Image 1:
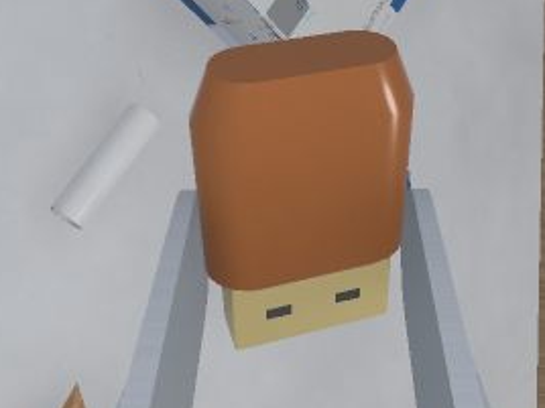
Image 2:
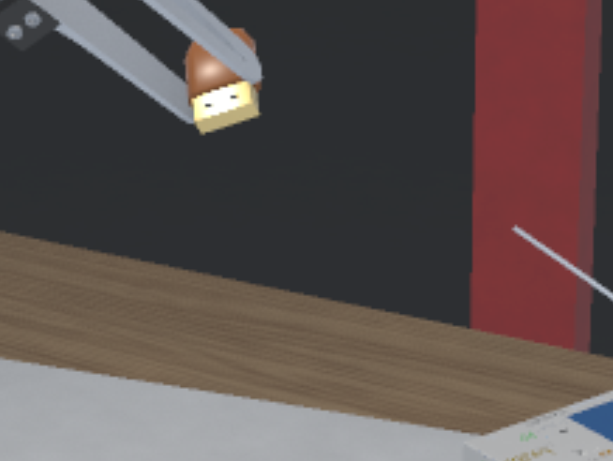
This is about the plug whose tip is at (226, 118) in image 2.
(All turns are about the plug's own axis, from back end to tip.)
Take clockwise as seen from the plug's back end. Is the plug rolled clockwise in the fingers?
No

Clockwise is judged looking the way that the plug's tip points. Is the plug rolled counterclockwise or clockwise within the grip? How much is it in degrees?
Counterclockwise, 18°
